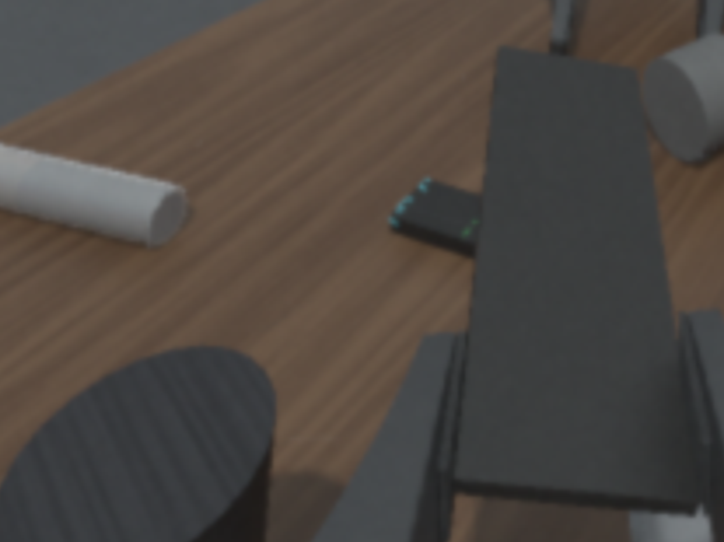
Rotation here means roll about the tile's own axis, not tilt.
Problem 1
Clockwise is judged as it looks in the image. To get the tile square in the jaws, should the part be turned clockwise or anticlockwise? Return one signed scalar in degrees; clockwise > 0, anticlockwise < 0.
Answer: -15
